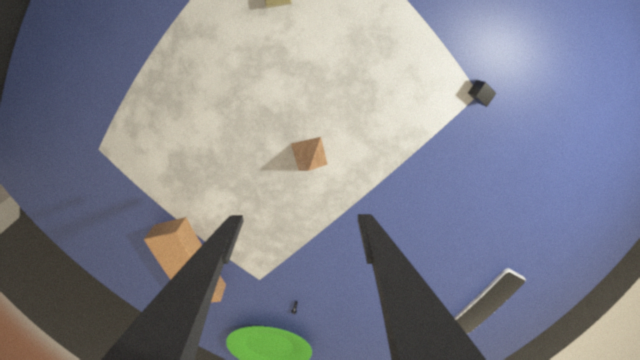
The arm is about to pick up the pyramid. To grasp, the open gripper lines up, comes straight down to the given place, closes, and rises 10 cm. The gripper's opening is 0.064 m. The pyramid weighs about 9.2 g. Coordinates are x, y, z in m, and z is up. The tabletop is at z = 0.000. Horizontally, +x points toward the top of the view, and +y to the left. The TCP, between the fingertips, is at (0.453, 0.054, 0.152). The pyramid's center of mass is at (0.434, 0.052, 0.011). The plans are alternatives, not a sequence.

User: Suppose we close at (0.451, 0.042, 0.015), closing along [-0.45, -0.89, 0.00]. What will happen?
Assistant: The fingers miss it, and close on air.

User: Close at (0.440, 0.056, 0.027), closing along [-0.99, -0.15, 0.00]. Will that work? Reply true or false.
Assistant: true

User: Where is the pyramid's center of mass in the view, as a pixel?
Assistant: (309, 157)

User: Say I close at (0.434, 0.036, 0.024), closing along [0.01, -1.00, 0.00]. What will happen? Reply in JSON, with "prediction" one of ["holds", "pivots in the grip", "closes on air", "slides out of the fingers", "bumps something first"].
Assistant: {"prediction": "holds"}

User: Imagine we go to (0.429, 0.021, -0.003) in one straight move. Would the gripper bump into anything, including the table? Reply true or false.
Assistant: true
